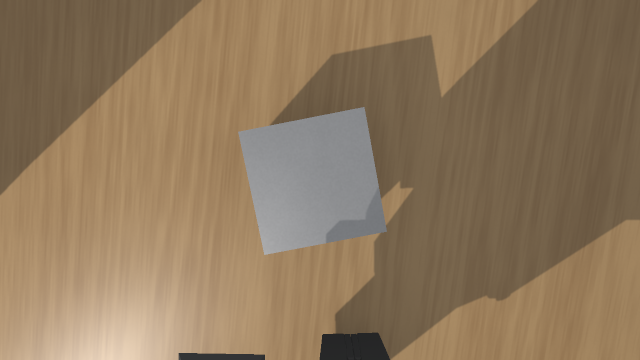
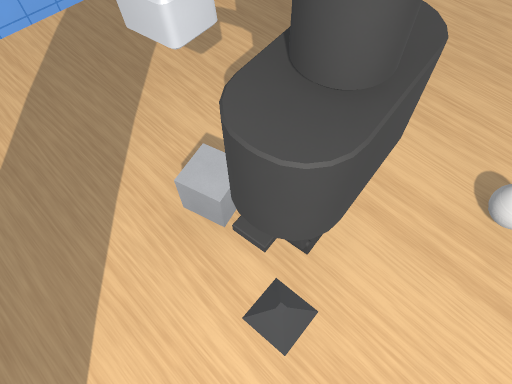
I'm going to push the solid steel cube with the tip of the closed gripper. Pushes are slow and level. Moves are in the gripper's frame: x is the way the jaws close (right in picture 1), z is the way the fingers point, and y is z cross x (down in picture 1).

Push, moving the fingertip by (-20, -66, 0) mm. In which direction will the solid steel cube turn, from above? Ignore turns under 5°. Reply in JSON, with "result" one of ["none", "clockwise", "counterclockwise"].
{"result": "clockwise"}

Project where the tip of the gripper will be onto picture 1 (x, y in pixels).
(295, 200)
